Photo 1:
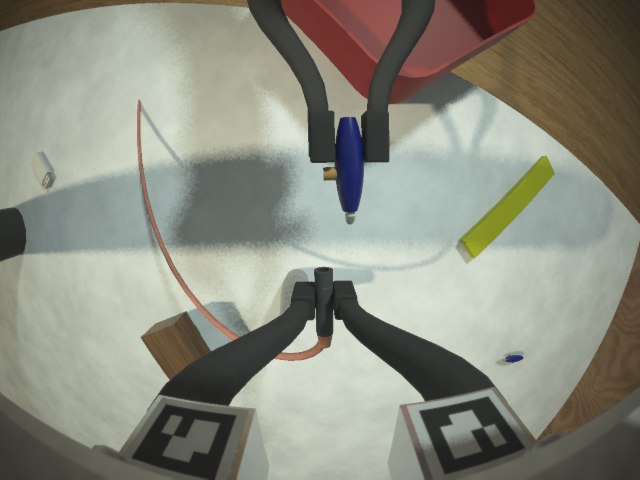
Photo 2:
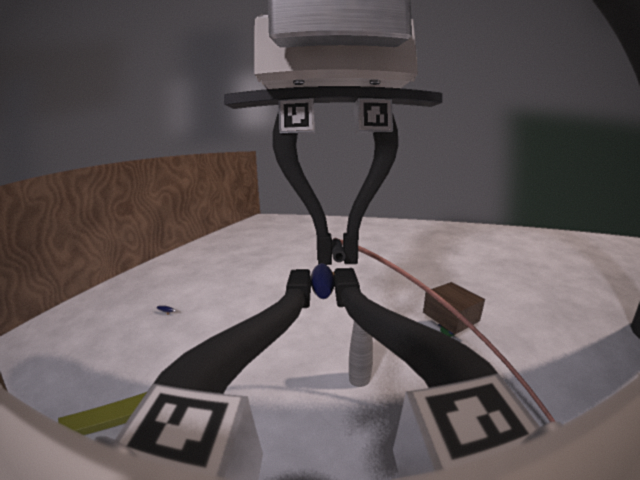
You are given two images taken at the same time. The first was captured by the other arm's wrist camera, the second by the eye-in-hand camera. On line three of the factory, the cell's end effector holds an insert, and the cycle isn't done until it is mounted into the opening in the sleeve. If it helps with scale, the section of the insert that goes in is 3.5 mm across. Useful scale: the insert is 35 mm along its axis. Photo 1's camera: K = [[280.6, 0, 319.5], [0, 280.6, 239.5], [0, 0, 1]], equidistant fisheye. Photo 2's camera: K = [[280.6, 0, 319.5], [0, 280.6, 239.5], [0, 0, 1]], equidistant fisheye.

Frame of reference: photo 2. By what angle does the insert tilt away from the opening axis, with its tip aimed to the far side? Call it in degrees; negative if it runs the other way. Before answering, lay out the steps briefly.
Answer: If it were straight, the insert would be seen about 20° from end-on
It's seen about 15° from end-on
Its tail end leans 20 - 15 = 5° to the near side, so its tip points to the far side
=> 5

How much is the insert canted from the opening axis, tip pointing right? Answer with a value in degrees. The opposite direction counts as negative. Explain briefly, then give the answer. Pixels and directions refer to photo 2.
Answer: Tip at (321, 266)
30 mm back along its center line: (323, 288)
If it were straight, that would be at (322, 294)
The difference has a component of 1.9 px right
At about 2.81 px/mm, that's 1.9 / 2.81 = 0.7 mm
Its tail end leans asin(0.7 / 30) = 1° that way, so its tip points left
=> -1

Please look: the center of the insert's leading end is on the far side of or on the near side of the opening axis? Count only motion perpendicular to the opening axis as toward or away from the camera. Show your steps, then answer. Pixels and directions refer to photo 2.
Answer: Photo 2: tip at (321, 266), opening at (339, 256)
Photo 1: tip at (350, 223), opening at (323, 269)
Let g be the gap along the axis, d the offset away from photo 2's camera, and s the offset to the right in photo 2
s ≈ -9.1 mm
In photo 2 it looks 2.7 mm out along the axis: 0.31 g + 0.95 d + 0.1 s = 2.7
In photo 1 it looks 15.1 mm out along the axis: 0.94 g + 0.34 d - 0.04 s = 15.1
Solving: g = 16.2 mm, d = -1.5 mm
=> near side

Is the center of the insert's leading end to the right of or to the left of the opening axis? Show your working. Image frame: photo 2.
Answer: Tip at (321, 266), opening at (339, 256)
Gap along the axis ≈ 16.3 mm
Pushed straight in, it lands at (321, 256)
Its miss has a component of 17.8 px left
Scale that way ≈ 1.95 px/mm
Offset = 17.8 / 1.95 = 9.1 mm
=> left
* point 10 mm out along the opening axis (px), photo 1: (322, 242)
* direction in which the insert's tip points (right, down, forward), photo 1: [0.04, 0.95, 0.32]
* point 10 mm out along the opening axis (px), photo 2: (340, 262)
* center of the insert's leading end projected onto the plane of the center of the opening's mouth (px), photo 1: (350, 269)

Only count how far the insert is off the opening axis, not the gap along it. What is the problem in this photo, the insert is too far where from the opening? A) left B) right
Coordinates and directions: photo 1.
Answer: B

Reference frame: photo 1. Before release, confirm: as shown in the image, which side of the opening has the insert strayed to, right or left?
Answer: Right
